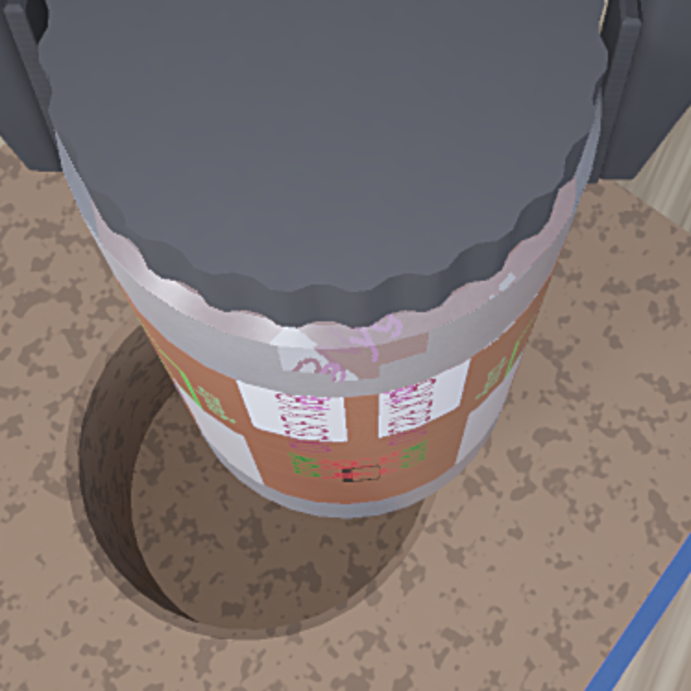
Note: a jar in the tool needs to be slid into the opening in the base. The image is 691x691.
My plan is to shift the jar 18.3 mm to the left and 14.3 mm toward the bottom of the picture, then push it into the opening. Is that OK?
Yes. It's already straight, so go ahead.
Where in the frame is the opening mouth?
[255, 442]
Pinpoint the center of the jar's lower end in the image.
[349, 355]
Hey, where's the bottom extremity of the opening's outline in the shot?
[245, 628]
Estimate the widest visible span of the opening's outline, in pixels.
365
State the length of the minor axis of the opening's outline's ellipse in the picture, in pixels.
346
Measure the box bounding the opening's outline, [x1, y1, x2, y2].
[76, 273, 433, 628]
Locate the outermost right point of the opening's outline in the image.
[433, 443]
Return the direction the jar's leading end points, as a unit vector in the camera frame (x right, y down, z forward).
[-0.06, 0.38, 0.92]
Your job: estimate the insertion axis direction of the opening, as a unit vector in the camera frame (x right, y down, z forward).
[-0.03, 0.36, 0.93]
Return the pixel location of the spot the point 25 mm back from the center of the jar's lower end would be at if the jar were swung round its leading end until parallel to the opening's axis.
[343, 319]
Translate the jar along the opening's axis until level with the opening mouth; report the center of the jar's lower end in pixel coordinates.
[352, 371]
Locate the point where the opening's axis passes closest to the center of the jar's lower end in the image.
[248, 430]
